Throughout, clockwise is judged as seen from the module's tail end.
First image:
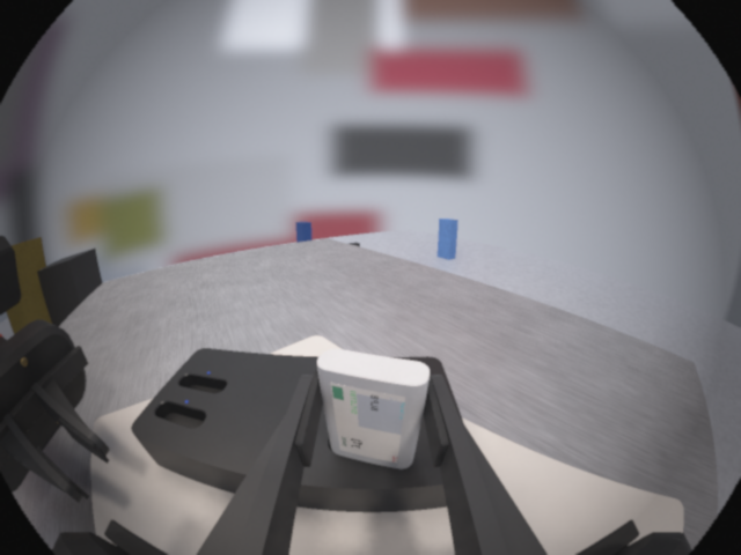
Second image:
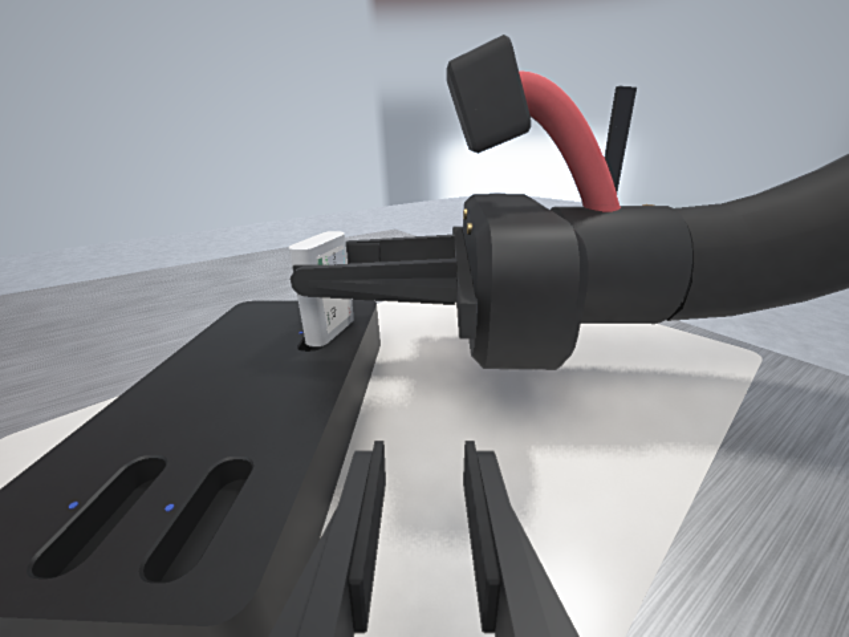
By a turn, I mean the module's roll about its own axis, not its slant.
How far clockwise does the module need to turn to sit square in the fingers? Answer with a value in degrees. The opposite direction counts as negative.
-15.7
